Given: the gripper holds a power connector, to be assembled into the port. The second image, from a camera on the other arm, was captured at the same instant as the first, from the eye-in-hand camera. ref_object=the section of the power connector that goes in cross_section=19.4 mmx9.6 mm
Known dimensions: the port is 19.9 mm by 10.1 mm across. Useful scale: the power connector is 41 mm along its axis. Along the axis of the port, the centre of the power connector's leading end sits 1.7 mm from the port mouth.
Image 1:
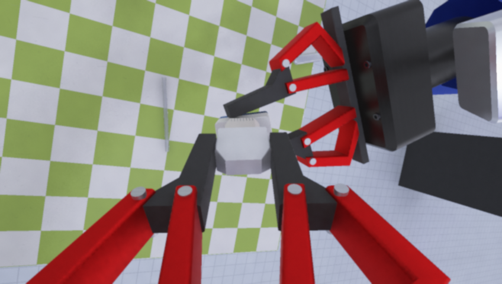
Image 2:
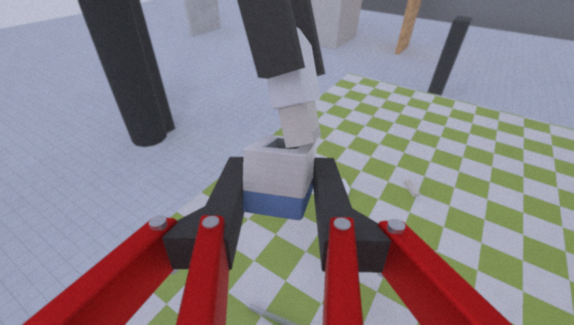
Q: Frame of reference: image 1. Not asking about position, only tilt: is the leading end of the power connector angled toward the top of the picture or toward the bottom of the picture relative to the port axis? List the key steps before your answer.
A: Leading end at (242, 125)
30 mm back along its center line: (243, 153)
If it were straight, that would be at (240, 137)
The difference has a component of 16.4 px toward the bottom of the picture
At about 2.08 px/mm, that's 16.4 / 2.08 = 7.9 mm
Its rear end leans asin(7.9 / 30) = 15° that way, so its leading end points toward the top of the picture
=> up
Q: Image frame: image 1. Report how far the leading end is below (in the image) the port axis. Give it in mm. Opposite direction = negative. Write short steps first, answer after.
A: Leading end at (242, 125), port at (244, 138)
Gap along the axis ≈ 1.7 mm
Pushed straight in, it lands at (242, 125)
Its miss has a component of 13.3 px toward the top of the picture
Scale that way ≈ 1.68 px/mm
Offset = 13.3 / 1.68 = 7.9 mm
=> -7.9
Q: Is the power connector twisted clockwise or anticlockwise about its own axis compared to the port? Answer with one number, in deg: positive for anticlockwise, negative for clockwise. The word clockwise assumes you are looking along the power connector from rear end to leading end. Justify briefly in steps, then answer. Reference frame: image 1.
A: Across its leading end, its midline runs from (225, 126) to (259, 125)
Matched to the port, that would run from (225, 127) to (259, 123)
So it's rolled about 6° clockwise
=> -6
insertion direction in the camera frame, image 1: [0.00, -0.25, 0.97]
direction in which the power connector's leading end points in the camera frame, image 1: [-0.05, -0.50, 0.87]
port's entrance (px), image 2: (284, 143)
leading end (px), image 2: (305, 141)
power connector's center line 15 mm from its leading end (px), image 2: (298, 102)
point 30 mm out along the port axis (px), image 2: (289, 62)
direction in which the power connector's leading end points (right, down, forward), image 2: [0.20, 0.96, 0.21]
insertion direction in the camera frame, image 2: [-0.06, 0.96, 0.26]
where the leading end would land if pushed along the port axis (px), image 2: (305, 145)
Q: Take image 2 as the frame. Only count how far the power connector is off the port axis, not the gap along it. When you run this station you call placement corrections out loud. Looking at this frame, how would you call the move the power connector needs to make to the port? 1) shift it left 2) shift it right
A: 1
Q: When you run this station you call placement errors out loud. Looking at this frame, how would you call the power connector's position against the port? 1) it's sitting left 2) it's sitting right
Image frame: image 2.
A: 2
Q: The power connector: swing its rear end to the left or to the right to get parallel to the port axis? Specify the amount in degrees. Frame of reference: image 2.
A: 15° right
